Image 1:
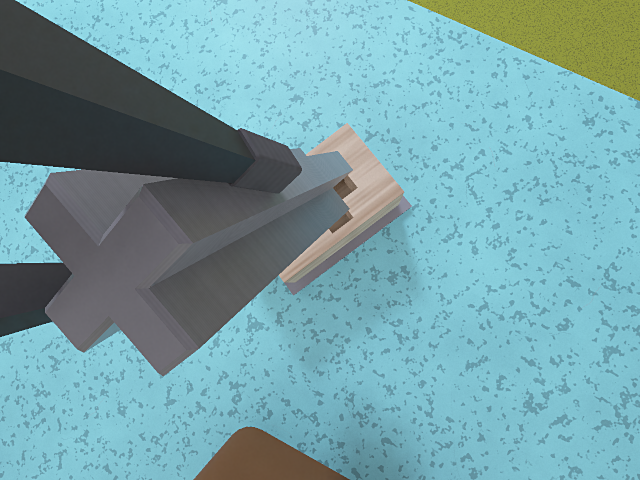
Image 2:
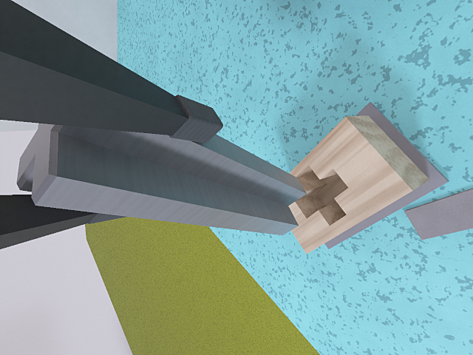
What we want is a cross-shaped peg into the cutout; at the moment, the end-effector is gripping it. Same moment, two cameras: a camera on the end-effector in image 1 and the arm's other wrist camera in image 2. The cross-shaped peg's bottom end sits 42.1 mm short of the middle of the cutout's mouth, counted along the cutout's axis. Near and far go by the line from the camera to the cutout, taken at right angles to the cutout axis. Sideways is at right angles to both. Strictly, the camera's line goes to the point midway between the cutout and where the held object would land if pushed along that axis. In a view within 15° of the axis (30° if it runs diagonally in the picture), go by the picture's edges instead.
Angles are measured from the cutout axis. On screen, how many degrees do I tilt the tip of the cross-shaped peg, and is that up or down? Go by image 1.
23°, down
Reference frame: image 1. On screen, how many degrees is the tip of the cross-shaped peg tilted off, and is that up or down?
23°, up
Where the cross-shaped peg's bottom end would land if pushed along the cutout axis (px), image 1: (326, 204)
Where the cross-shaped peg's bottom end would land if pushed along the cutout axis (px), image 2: (315, 189)
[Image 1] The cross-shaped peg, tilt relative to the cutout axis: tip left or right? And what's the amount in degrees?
Right, 10°
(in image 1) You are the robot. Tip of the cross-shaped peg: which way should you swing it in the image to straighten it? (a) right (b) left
b
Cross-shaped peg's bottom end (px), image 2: (277, 203)
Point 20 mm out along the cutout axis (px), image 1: (318, 190)
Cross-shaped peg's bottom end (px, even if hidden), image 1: (317, 185)
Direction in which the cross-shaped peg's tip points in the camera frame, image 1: [0.29, -0.28, 0.91]
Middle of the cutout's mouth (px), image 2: (318, 195)
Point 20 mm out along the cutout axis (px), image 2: (302, 201)
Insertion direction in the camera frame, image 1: [0.13, 0.12, 0.98]
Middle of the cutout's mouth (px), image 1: (322, 198)
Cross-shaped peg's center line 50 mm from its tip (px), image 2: (225, 186)
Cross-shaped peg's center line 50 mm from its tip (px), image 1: (276, 204)
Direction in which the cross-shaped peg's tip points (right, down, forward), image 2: [0.61, 0.23, 0.76]
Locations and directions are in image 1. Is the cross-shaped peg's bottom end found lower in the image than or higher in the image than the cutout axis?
Lower
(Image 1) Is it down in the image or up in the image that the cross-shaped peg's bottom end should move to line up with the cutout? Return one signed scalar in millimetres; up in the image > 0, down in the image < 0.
+3.9
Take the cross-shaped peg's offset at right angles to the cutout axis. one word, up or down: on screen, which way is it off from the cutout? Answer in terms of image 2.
up
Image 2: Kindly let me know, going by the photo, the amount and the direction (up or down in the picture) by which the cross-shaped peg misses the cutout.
Up, 4.6 mm
